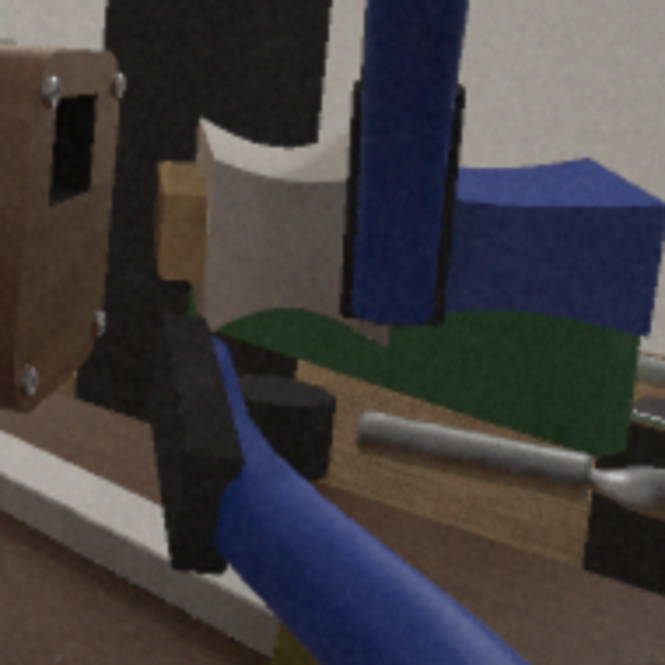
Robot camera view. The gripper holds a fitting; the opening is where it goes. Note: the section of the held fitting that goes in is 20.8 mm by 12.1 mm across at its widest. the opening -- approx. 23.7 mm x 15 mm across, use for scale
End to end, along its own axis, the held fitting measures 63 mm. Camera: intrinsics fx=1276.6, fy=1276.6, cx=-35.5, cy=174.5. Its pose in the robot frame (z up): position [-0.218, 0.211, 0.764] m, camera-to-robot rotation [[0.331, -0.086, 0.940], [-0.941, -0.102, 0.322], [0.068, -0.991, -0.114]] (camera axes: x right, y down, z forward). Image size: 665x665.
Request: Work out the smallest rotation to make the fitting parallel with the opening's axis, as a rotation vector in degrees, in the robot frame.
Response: [2, 0, -13]
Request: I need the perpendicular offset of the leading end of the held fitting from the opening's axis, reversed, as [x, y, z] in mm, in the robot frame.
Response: [-3.6, 0.0, 9.2]
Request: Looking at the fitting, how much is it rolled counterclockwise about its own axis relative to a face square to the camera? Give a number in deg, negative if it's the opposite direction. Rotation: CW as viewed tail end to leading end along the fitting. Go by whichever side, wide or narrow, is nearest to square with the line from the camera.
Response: 15
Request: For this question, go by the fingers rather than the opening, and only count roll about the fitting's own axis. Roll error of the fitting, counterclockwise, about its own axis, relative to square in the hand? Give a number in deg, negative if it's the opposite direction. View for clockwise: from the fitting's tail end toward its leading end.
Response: -12
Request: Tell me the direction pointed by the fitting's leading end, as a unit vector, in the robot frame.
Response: [-0.22, 0.97, -0.03]
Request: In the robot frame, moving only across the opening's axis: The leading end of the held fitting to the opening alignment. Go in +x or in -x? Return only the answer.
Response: -x
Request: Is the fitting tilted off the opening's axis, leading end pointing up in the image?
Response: No
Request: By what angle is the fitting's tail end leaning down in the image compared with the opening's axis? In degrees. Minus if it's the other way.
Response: -3
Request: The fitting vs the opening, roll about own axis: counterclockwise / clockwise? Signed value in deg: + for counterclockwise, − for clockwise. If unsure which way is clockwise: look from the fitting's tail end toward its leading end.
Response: 7
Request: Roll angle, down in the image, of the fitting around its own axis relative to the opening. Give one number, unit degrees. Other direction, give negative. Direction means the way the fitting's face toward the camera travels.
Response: 7
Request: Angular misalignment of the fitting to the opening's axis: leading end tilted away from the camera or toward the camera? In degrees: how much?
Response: Toward, 13 deg
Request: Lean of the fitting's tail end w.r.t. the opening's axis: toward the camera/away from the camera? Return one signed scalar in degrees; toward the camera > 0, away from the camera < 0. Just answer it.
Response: -13
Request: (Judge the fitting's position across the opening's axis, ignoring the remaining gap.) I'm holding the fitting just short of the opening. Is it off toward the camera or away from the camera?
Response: It's off away from the camera.
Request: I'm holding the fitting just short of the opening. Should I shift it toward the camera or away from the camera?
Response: I should shift it toward the camera.
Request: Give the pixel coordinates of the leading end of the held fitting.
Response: [158, 217]
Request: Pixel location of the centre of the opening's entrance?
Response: [74, 147]
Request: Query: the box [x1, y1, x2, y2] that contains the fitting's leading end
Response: [154, 163, 163, 276]
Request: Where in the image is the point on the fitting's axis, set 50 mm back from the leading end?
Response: [518, 236]
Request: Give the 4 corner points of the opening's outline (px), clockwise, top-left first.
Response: [56, 97], [97, 93], [89, 191], [48, 208]
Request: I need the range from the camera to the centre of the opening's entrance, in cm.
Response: 18.5 cm
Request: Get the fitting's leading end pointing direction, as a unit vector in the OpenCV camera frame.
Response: [-0.99, -0.05, 0.11]
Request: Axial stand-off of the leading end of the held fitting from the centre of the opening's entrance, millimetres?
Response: 12.4 mm
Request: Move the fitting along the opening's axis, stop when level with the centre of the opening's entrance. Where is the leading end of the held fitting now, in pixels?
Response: [75, 208]
